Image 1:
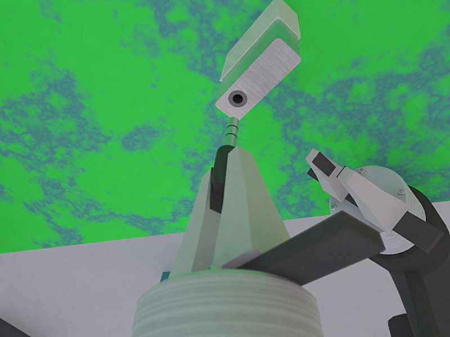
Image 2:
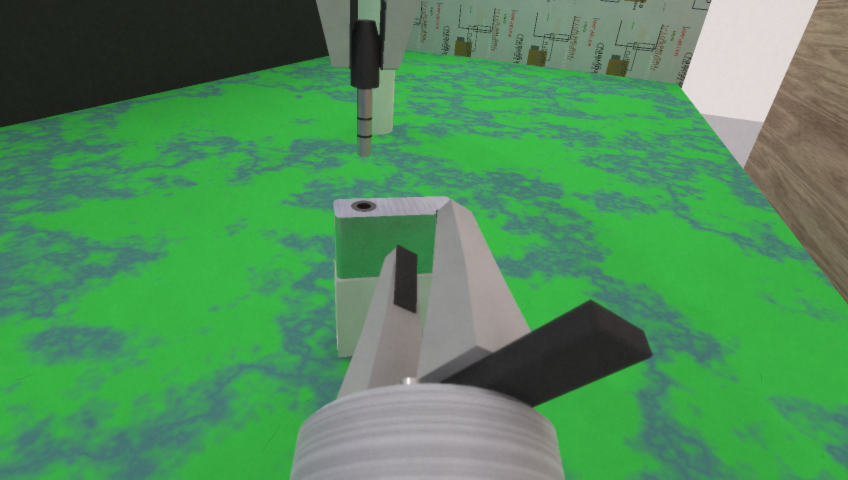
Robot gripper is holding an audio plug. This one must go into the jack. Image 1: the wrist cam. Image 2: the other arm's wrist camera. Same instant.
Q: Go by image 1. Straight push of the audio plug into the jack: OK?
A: Yes. It's lined up and straight, so push it straight in.
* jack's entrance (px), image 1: (237, 98)
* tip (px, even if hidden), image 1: (233, 120)
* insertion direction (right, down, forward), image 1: [0.12, -0.66, 0.74]
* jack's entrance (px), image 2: (363, 206)
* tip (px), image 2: (364, 155)
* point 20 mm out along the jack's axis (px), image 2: (364, 165)
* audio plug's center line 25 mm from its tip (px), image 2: (364, 98)
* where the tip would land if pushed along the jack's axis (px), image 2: (363, 206)
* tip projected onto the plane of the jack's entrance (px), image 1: (237, 98)
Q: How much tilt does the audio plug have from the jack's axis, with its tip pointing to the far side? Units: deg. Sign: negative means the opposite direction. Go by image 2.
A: 0
